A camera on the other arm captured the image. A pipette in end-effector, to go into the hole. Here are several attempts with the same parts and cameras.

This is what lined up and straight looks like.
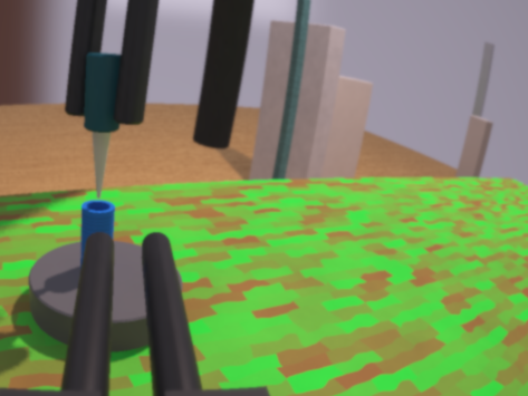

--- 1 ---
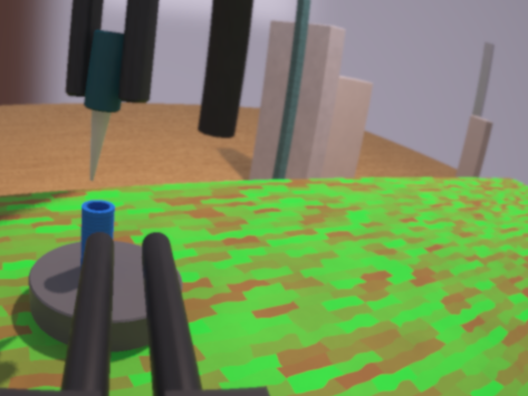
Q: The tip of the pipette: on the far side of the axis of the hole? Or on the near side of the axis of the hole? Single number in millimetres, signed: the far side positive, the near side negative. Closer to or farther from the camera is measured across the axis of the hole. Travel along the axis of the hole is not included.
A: -5.2
